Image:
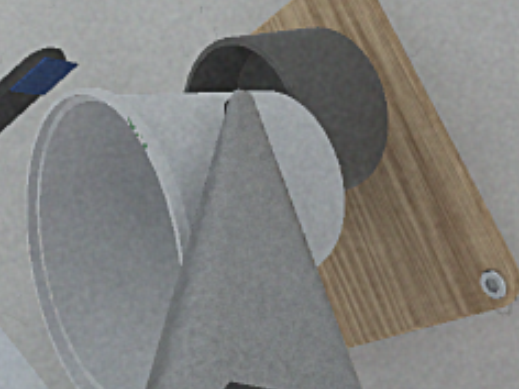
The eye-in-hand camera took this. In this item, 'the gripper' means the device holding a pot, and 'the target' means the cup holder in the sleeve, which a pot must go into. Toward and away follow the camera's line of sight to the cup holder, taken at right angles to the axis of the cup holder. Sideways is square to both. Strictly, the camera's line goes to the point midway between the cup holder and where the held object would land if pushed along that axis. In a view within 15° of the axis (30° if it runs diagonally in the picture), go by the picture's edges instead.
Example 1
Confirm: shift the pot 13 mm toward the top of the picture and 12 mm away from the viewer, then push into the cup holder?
Yes. It's already straight, so go ahead.

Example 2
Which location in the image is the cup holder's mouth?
[236, 129]

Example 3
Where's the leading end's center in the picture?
[276, 178]

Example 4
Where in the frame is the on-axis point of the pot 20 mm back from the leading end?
[208, 203]

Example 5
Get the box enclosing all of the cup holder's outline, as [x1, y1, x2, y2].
[185, 44, 299, 218]

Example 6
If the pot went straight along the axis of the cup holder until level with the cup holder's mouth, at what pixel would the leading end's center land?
[283, 176]

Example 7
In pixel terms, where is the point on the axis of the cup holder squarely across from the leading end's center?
[230, 131]

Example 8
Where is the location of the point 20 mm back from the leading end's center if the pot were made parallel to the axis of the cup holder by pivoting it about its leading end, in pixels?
[208, 203]
